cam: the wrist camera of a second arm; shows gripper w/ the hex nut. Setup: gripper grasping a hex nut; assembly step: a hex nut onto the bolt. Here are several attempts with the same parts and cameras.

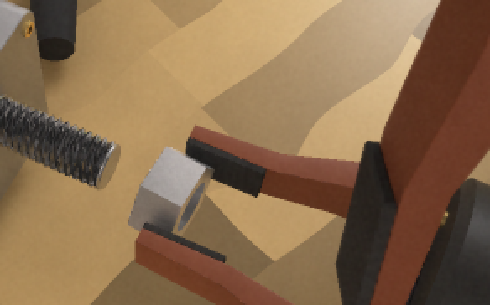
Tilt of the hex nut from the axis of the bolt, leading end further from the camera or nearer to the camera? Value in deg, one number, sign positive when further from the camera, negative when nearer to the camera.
2
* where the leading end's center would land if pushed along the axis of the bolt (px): (108, 167)

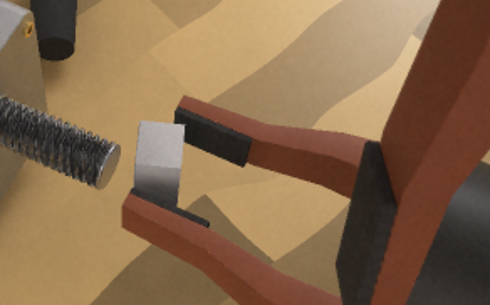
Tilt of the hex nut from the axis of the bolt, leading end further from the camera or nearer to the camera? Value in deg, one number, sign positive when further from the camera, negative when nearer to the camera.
-10
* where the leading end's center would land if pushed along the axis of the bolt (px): (117, 154)

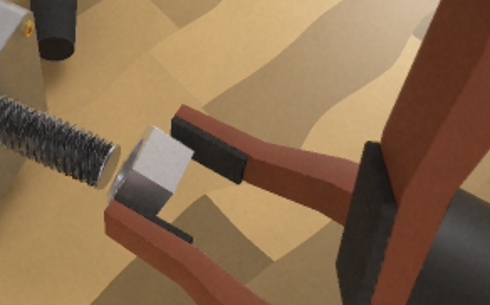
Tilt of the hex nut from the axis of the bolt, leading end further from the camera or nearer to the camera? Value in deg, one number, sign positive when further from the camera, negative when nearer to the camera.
-19
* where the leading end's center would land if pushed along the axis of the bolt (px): (108, 153)

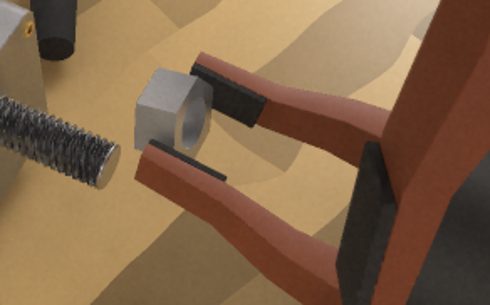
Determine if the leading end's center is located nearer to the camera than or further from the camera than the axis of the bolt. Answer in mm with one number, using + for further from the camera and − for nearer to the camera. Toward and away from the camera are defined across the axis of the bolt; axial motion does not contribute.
5.5
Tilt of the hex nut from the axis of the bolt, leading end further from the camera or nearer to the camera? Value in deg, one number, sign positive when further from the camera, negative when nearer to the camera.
13
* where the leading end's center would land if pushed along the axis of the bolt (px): (141, 106)

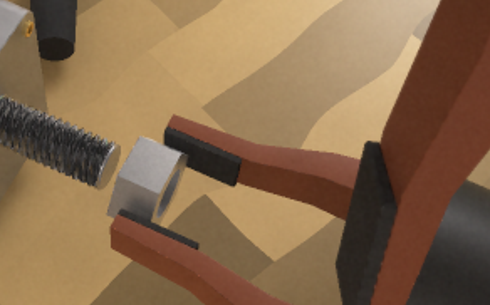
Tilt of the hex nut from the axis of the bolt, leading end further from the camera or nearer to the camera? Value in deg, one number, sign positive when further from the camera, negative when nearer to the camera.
0
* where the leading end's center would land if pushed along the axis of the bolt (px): (110, 167)

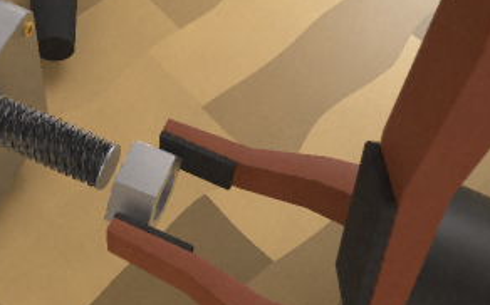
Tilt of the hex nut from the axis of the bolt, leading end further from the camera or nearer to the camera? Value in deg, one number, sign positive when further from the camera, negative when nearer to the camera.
-1
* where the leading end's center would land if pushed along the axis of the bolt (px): (110, 174)

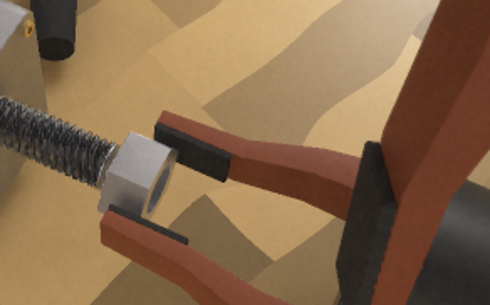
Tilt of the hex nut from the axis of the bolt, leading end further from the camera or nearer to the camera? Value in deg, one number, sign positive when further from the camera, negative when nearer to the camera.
0
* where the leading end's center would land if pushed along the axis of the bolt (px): (110, 167)

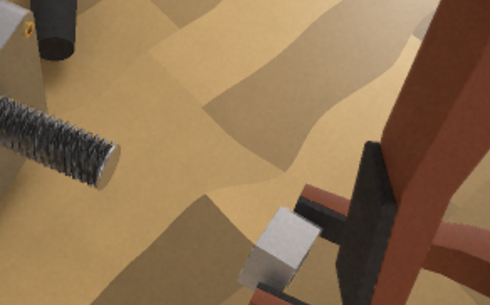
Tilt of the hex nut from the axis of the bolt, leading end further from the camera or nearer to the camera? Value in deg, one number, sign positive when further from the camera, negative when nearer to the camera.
3
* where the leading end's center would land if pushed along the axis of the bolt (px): (110, 175)
